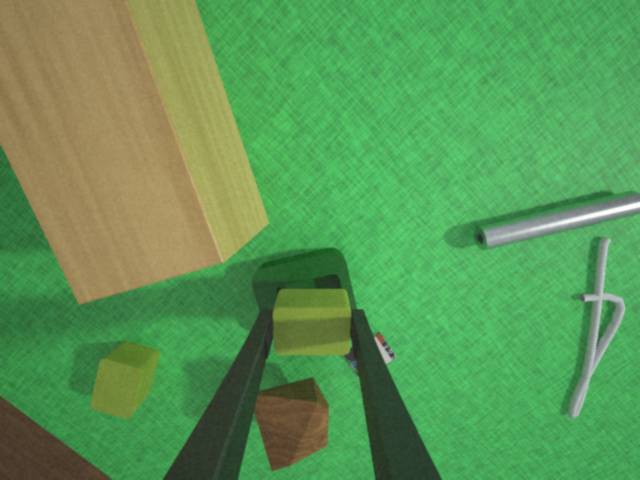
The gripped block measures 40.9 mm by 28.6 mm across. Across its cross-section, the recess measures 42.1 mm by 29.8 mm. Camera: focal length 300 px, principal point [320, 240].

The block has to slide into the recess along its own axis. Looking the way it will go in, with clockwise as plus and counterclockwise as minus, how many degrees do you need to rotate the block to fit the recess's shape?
-13.4°
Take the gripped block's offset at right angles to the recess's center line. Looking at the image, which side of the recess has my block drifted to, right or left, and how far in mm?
Right, 1.0 mm
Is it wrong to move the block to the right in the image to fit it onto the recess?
Yes
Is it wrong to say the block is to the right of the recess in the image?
No
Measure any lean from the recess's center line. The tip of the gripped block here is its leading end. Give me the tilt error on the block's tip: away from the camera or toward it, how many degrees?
Toward the camera, 4.4°
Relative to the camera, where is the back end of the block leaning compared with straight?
Away from the camera
